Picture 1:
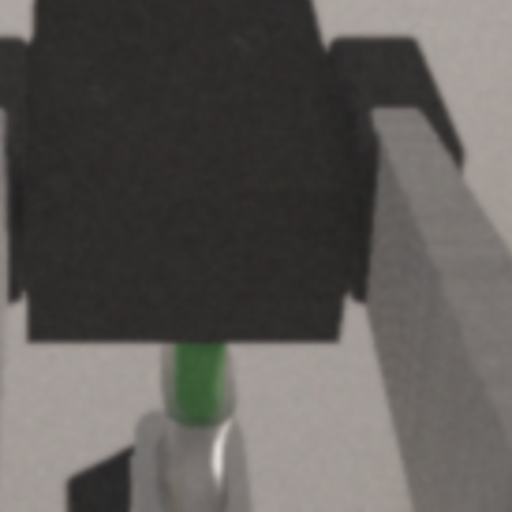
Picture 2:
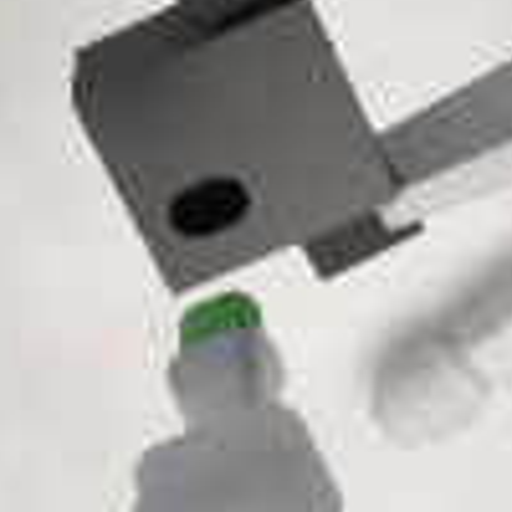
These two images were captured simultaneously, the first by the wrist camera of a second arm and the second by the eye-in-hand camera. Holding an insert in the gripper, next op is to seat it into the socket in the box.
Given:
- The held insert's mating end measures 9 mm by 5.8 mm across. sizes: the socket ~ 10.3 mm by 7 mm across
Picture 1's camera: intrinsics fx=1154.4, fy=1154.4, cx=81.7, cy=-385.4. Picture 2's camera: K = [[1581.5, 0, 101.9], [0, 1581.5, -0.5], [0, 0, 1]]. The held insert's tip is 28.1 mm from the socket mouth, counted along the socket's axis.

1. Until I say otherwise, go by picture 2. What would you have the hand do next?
It's lined up and straight, so slide it straight in.
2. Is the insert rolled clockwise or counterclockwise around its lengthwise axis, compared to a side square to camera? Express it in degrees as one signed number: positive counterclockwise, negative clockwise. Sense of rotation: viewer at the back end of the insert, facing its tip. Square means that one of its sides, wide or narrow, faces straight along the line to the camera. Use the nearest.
+19
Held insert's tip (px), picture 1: (201, 317)
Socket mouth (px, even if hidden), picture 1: (214, 148)
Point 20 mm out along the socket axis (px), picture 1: (206, 273)
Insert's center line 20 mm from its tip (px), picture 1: (194, 422)
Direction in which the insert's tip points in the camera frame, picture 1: [0.00, -0.91, -0.41]
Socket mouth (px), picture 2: (208, 207)
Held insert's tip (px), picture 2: (219, 319)
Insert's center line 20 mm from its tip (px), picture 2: (231, 425)
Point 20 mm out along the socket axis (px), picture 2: (217, 284)
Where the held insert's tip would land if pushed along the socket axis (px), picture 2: (206, 206)
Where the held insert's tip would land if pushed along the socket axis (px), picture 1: (212, 146)
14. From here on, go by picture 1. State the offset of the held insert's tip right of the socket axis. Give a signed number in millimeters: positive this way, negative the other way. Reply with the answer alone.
-0.2
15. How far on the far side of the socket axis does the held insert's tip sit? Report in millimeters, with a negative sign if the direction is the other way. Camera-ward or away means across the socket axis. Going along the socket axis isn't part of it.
+0.2
